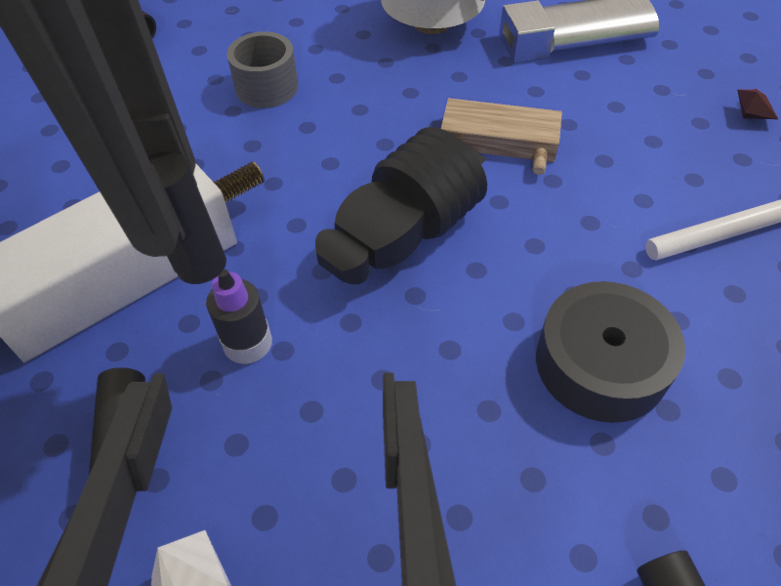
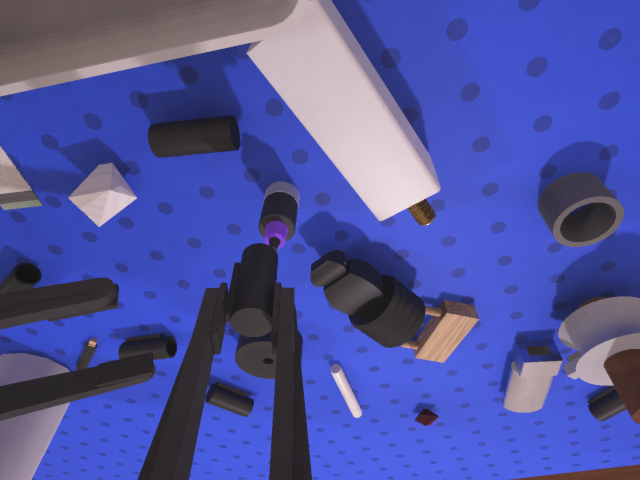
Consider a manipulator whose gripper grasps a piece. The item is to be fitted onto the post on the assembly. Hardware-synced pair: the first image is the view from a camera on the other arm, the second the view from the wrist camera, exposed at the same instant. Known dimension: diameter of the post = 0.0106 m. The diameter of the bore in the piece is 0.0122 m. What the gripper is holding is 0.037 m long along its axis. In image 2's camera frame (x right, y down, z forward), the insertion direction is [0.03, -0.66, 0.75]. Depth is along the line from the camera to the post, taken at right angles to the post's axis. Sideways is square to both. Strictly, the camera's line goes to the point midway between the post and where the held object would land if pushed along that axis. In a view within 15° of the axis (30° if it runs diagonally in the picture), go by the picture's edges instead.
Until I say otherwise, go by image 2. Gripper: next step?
Tilt the piece's tail end 3° left and 5° away from the camera, pivoting on its leading end. Shift the piece 5 mm right and 3 mm away from the camera. Then guide it straight on.
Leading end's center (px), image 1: (201, 265)
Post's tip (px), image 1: (222, 272)
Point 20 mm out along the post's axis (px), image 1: (208, 230)
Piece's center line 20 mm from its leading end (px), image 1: (180, 217)
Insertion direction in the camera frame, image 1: [0.02, 0.58, 0.82]
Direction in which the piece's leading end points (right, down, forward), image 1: [0.09, 0.62, 0.78]
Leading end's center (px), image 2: (260, 256)
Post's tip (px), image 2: (273, 249)
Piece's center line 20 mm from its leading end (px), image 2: (256, 289)
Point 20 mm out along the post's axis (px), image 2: (267, 282)
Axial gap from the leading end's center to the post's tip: 9 mm
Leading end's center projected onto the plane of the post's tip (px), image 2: (263, 242)
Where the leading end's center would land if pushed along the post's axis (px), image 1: (208, 283)

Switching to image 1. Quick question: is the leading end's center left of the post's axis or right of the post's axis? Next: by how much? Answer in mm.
5 mm left

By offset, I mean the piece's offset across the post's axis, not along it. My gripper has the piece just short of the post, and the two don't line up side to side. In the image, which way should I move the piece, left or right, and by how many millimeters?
Right, 5 mm
